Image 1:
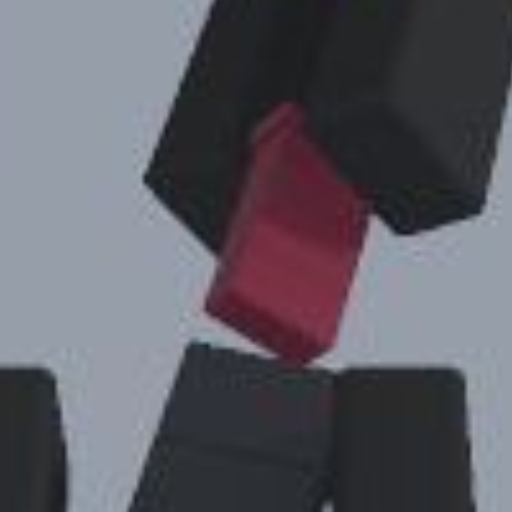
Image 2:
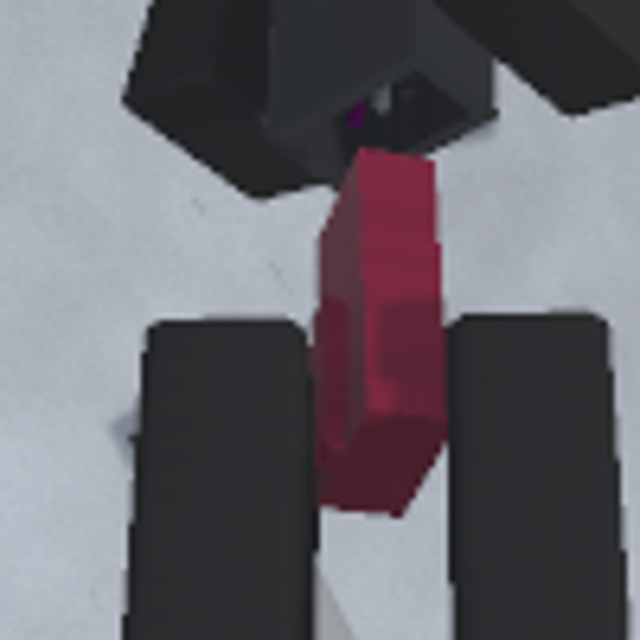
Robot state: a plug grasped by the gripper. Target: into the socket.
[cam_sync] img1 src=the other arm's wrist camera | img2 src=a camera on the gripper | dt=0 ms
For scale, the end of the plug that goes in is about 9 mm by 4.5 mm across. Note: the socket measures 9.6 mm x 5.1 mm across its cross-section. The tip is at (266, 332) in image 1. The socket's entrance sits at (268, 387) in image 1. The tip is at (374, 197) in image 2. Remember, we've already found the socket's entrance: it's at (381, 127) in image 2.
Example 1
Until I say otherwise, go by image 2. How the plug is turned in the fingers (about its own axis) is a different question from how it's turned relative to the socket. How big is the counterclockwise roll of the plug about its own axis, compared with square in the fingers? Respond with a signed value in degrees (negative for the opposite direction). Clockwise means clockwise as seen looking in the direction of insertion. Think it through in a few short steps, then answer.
Across its tip, its midline runs from (337, 191) to (411, 202)
Square in the fingers, that would run from (335, 199) to (413, 195)
So it's rolled about 18° clockwise
=> -18
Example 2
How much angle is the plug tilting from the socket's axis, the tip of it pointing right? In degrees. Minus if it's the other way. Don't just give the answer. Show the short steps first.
Tip at (374, 197)
10 mm back along its center line: (380, 340)
If it were straight, that would be at (375, 337)
The difference has a component of 4.7 px right
At about 18.09 px/mm, that's 4.7 / 18.09 = 0.3 mm
Its back end leans asin(0.3 / 10) = 2° that way, so its tip points left
=> -2
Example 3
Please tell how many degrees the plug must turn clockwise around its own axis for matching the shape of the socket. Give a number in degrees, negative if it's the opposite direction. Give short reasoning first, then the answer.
Across its tip, its midline runs from (337, 191) to (411, 202)
Matched to the socket, that would run from (349, 179) to (399, 214)
So it's rolled about 34° counterclockwise
=> 34
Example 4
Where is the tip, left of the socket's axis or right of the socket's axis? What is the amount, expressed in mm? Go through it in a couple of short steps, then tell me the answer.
Tip at (374, 197), socket at (381, 127)
Gap along the axis ≈ 4.1 mm
Pushed straight in, it lands at (374, 143)
Its miss has a component of 7.2 px left
Scale that way ≈ 16.97 px/mm
Offset = 7.2 / 16.97 = 0.4 mm
=> left, 0.4 mm
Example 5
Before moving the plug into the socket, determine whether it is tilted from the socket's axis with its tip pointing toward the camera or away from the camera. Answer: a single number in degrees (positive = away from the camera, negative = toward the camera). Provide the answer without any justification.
-2
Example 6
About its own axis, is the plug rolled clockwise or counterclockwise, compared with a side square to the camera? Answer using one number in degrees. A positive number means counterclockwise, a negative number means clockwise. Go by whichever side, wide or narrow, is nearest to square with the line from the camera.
-17
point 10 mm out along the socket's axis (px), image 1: (302, 281)
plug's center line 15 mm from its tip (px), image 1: (315, 178)
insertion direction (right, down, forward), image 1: [-0.25, 0.75, -0.61]
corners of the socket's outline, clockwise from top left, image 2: (291, 140), (417, 69), (472, 114), (347, 182)
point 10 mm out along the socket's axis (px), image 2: (382, 263)
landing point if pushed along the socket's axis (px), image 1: (252, 377)
